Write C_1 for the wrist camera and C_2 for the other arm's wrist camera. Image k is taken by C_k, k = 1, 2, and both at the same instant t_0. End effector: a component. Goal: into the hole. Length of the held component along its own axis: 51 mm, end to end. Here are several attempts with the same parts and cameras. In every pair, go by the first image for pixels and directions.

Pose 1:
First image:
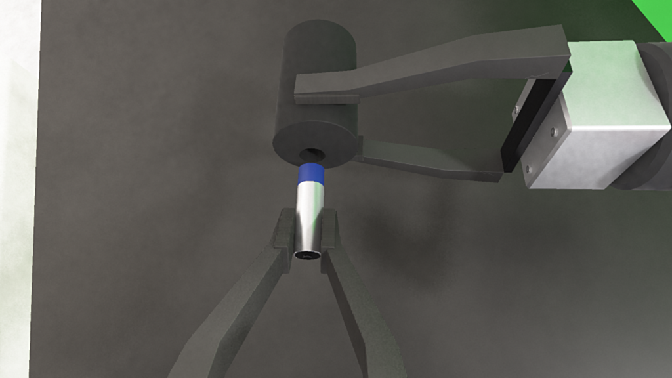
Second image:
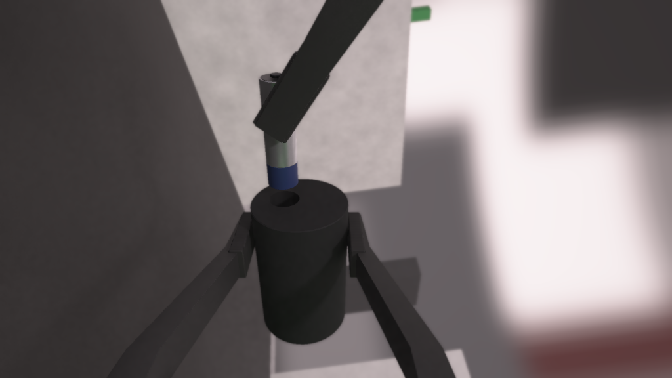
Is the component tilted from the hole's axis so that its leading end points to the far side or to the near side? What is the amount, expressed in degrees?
0°

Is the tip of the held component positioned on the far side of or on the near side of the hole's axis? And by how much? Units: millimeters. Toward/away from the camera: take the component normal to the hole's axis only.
0.0 mm

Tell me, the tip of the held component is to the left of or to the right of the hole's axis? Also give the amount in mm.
0.0 mm
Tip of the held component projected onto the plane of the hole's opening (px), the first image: [312, 155]

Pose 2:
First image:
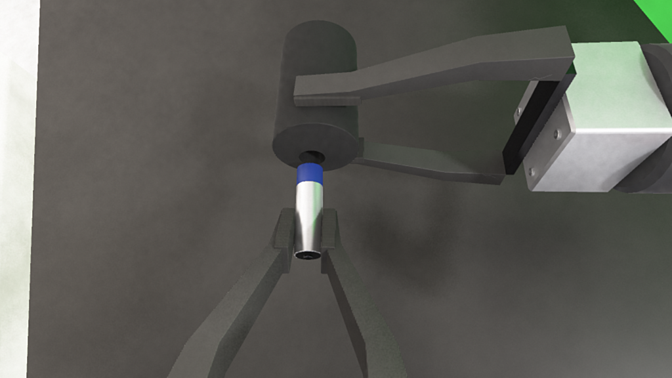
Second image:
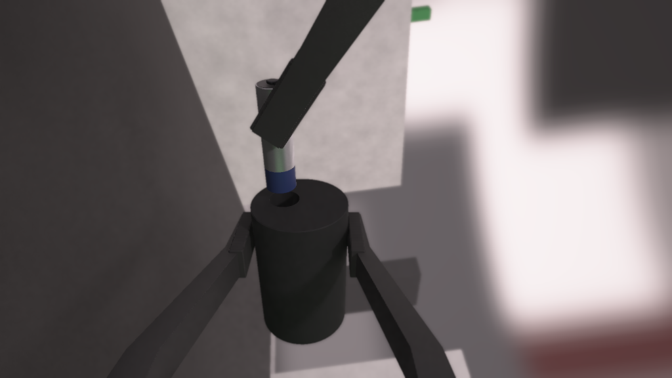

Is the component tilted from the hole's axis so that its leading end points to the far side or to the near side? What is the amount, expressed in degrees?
0°

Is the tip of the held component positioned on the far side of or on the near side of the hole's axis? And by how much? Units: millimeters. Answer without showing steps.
1.4 mm to the far side

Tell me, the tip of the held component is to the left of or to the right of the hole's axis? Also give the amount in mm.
0.9 mm left
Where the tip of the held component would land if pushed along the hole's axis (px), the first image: [310, 159]
